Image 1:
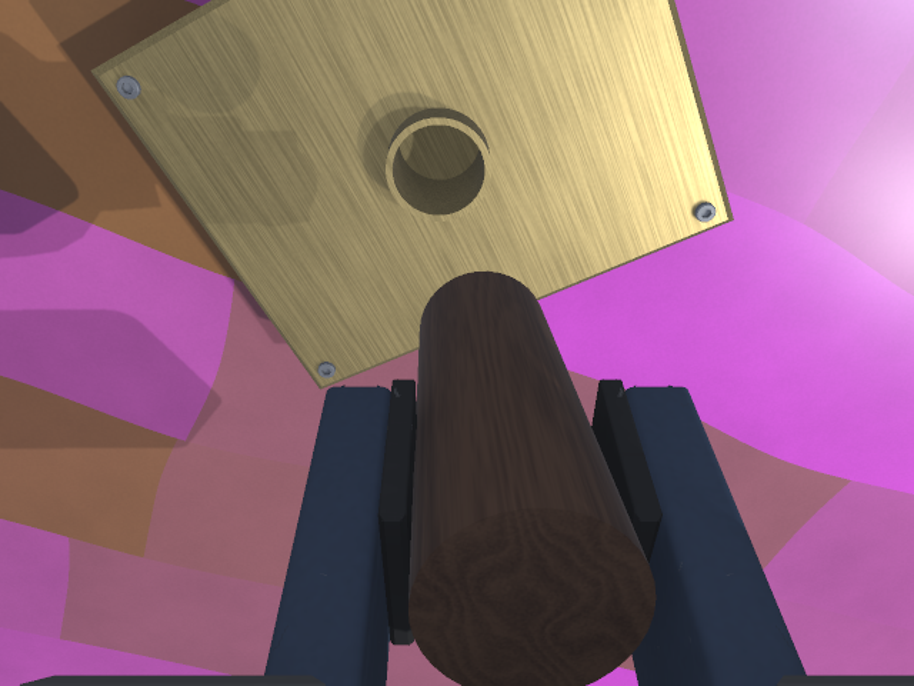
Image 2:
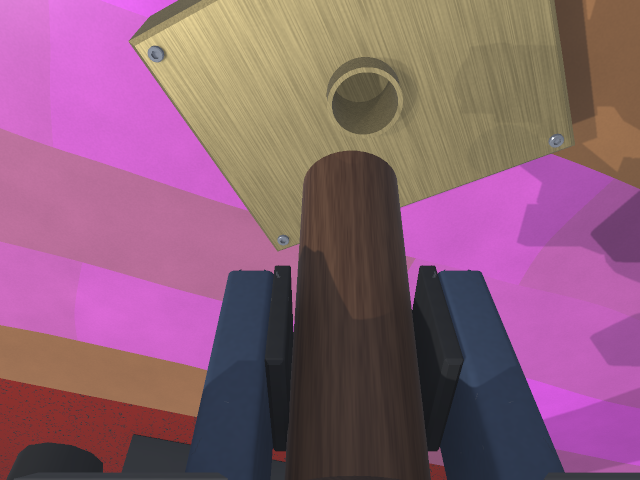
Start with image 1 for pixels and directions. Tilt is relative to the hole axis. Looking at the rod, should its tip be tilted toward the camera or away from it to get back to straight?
toward

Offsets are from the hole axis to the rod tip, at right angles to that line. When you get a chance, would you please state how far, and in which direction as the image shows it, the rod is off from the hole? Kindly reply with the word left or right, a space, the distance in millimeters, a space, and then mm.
right 6.2 mm

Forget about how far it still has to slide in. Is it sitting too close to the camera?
No

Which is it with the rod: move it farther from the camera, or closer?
Move it closer to the camera, 6.7 mm.
